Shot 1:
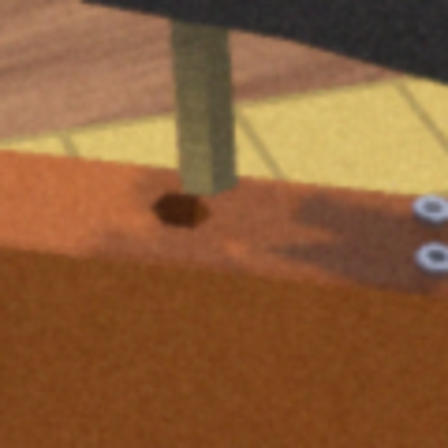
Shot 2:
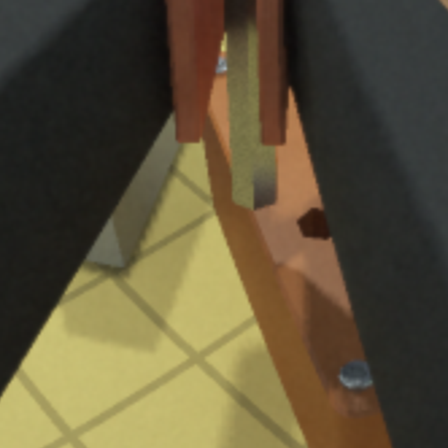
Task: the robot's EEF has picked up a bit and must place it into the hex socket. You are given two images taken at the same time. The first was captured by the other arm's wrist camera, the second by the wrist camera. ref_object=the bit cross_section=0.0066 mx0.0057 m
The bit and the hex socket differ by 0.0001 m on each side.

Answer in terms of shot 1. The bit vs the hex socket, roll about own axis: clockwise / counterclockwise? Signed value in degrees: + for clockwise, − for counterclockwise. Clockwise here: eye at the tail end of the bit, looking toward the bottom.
19
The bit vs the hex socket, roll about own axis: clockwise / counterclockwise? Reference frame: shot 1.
Clockwise
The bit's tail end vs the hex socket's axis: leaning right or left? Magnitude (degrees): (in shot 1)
Left, 9°
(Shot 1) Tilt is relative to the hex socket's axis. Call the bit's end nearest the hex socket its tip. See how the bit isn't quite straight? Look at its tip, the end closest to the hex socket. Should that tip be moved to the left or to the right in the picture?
Left
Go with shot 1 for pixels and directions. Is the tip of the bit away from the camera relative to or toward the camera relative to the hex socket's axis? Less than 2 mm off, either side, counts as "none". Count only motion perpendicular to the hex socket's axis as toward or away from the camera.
Toward
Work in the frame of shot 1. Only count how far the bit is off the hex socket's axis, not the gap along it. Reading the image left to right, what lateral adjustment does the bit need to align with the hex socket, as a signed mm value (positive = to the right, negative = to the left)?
-2.5 mm
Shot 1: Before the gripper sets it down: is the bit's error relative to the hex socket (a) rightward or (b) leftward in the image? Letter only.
a
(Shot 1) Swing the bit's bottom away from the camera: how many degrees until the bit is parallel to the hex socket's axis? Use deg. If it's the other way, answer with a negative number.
5
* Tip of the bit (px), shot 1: [208, 183]
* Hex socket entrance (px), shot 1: [180, 210]
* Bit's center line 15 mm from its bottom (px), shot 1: [199, 55]
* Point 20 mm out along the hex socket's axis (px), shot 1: [198, 59]
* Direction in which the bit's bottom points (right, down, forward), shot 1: [0.10, 0.90, 0.41]
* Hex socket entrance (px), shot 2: [319, 223]
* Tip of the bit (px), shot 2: [255, 198]
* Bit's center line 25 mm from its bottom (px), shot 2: [249, 32]
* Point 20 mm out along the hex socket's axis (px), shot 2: [313, 123]
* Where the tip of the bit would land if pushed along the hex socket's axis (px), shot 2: [262, 250]
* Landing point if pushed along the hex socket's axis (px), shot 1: [198, 266]
